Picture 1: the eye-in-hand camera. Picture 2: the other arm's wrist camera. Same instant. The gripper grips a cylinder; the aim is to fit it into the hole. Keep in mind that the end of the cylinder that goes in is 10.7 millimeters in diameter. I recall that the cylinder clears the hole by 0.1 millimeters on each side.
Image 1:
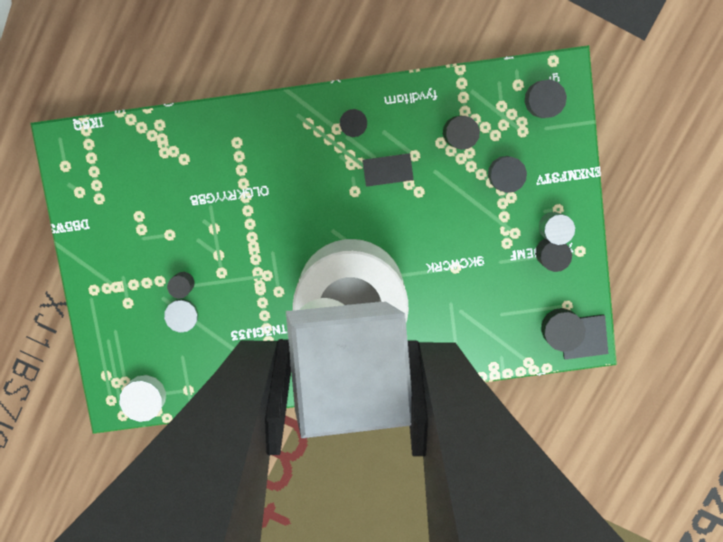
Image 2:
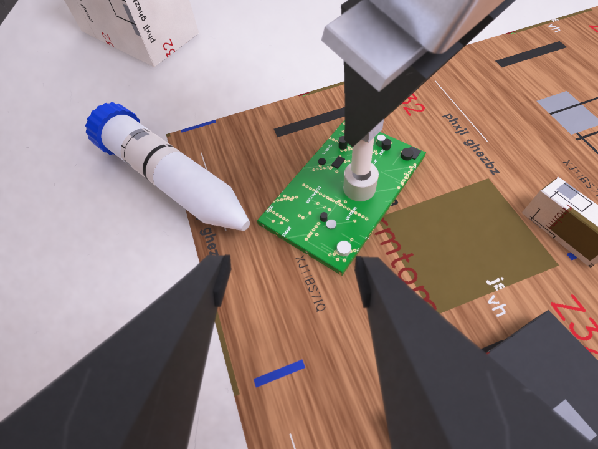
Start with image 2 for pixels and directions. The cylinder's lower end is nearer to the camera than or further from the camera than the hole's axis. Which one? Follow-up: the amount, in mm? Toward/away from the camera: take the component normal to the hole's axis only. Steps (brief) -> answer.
Image 2: tip at [360, 168], hole at [361, 173]
Image 1: tip at [324, 331], hole at [350, 308]
Let g be the gap along the axis, d the offset away from image 2's camera, and s the offset to the right in image 2
s ≈ -0.8 mm
In image 2 it looks 2.4 mm out along the axis: 0.63 g + 0.78 d = 2.4
In image 1 it looks 3.8 mm out along the axis: 0.22 g - 0.55 d + 0.8 s = 3.8
Solving: g = 9.2 mm, d = -4.4 mm
Final answer: Nearer, 4.4 mm
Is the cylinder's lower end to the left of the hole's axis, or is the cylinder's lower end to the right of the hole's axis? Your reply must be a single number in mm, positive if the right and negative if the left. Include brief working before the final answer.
Tip at [360, 168], hole at [361, 173]
Gap along the axis ≈ 9.4 mm
Pushed straight in, it lands at [359, 178]
Its miss has a component of 1.5 px to the left
Scale that way ≈ 1.73 px/mm
Offset = 1.5 / 1.73 = 0.9 mm
Final answer: -0.9
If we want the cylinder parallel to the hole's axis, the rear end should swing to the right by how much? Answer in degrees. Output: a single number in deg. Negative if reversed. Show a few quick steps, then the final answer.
Tip at [360, 168]
10 mm back along its center line: [362, 154]
If it were straight, that would be at [362, 156]
The difference has a component of 0.5 px to the left
At about 1.88 px/mm, that's 0.5 / 1.88 = 0.3 mm
Its rear end leans asin(0.3 / 10) = 2° that way, so its tip points to the right
Final answer: +2
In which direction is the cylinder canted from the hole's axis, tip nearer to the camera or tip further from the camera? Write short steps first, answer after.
If it were straight, the cylinder would be seen about 39° from end-on
It's seen about 49° from end-on
Its rear end leans 49 - 39 = 10° further from the camera, so its tip points nearer to the camera
Final answer: Nearer
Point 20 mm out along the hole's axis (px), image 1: [349, 337]
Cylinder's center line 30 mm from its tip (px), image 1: [344, 362]
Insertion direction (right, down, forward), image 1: [0.00, -0.18, 0.98]
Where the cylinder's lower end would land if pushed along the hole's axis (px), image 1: [326, 317]
